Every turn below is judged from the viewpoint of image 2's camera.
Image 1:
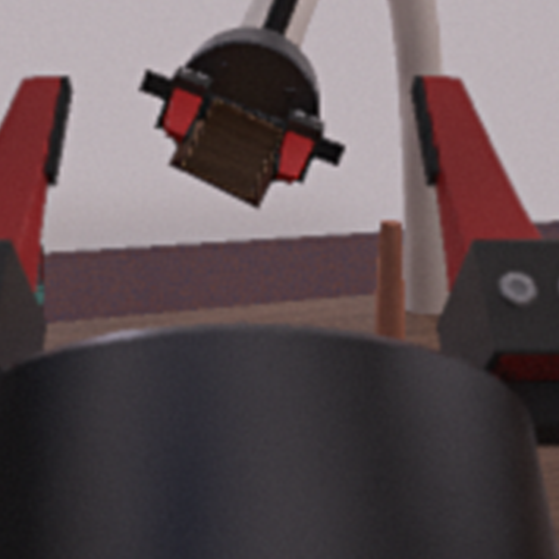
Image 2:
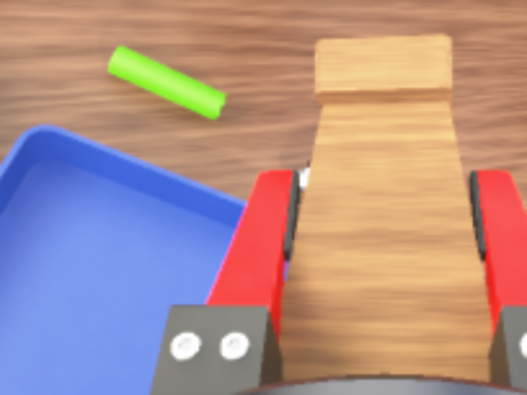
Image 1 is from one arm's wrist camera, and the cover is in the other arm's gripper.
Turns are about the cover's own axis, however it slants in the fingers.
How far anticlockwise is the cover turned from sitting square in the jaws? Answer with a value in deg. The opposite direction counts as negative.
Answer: 5
